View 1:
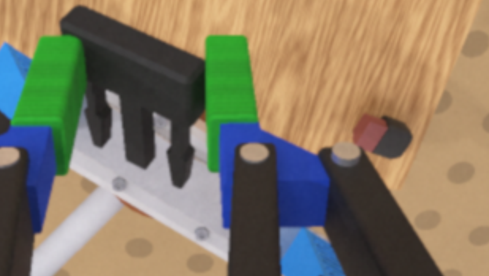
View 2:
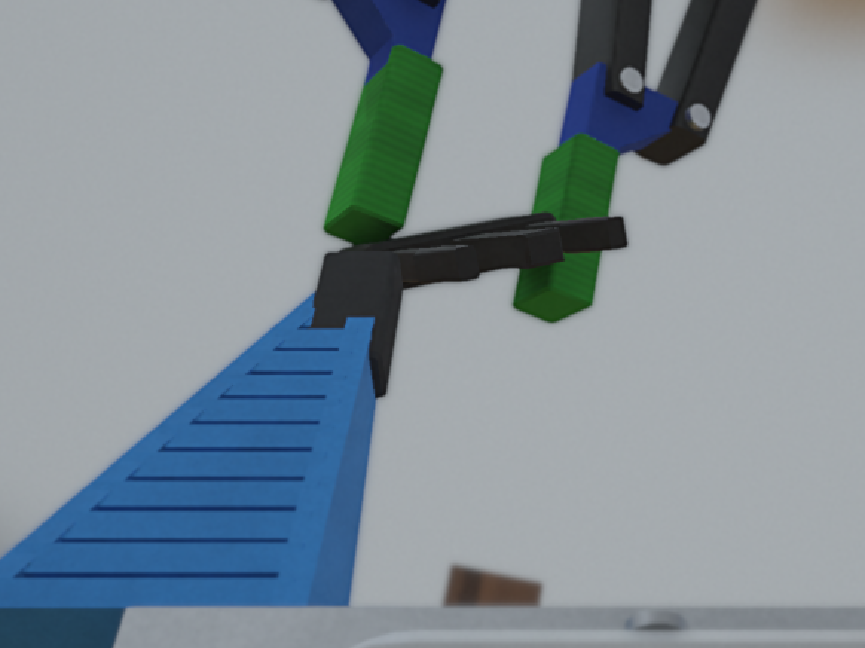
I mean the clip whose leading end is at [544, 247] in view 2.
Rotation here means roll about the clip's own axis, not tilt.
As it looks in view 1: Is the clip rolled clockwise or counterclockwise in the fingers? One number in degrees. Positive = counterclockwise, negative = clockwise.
-32

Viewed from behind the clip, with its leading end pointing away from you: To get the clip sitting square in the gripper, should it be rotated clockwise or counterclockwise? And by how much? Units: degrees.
Counterclockwise, 32 deg

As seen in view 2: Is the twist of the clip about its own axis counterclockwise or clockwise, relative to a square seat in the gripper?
Counterclockwise

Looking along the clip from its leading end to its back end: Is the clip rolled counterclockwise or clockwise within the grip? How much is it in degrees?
Counterclockwise, 32 deg
